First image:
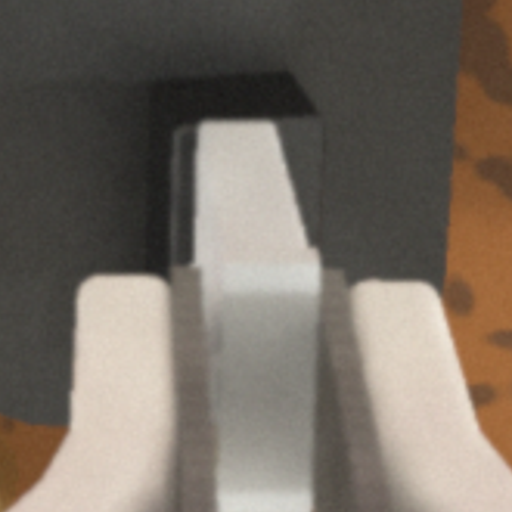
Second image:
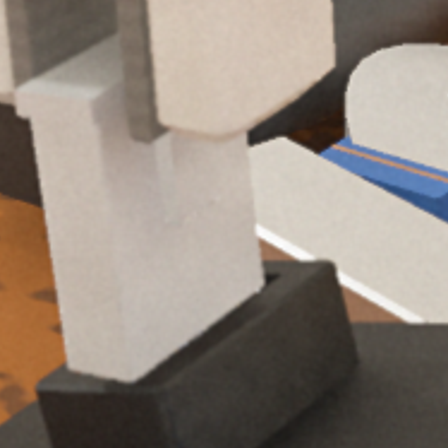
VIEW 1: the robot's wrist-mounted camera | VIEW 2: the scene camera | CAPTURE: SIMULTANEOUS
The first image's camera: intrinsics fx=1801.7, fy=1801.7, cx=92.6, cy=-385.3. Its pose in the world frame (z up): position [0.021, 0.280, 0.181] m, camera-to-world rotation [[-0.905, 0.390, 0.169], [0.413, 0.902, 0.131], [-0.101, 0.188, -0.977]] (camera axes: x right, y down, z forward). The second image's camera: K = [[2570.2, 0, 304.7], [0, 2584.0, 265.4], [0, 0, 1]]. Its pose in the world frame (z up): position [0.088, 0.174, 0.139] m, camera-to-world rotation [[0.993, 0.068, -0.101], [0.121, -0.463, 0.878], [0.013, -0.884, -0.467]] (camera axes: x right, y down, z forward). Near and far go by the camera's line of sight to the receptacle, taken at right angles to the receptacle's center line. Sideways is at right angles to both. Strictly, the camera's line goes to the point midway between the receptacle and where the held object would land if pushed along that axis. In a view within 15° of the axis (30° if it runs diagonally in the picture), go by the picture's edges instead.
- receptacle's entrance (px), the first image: (247, 262)
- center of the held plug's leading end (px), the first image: (233, 224)
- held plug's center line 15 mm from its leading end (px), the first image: (253, 324)
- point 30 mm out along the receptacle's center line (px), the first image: (361, 488)
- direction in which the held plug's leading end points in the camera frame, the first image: [-0.03, -0.19, 0.98]
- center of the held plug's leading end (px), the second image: (169, 327)
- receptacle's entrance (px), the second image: (188, 319)
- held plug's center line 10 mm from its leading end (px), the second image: (153, 212)
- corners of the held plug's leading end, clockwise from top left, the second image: (65, 371), (202, 275), (266, 286), (132, 385)
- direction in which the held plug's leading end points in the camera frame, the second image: [0.10, 0.91, 0.40]
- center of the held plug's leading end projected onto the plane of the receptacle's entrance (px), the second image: (172, 342)
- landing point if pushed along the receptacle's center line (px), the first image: (229, 216)
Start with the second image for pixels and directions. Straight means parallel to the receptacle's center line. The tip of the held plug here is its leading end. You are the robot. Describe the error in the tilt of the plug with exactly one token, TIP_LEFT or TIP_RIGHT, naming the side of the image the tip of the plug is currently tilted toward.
TIP_LEFT
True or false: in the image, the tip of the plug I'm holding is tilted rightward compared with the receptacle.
False
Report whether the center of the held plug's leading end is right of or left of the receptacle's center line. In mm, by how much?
1.7 mm left
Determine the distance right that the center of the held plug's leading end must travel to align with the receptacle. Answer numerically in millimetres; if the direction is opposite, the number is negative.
+1.7
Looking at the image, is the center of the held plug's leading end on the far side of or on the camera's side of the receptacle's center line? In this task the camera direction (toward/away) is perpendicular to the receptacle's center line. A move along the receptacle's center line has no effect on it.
camera's side
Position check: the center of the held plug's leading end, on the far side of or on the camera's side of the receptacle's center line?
camera's side
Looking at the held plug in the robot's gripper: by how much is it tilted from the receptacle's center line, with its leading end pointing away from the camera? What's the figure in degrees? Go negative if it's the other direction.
+6
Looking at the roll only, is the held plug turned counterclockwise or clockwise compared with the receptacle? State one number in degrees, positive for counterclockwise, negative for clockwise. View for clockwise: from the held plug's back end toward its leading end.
0
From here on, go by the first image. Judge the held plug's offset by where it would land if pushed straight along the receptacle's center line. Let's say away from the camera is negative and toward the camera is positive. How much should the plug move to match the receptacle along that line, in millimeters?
-4.8 mm
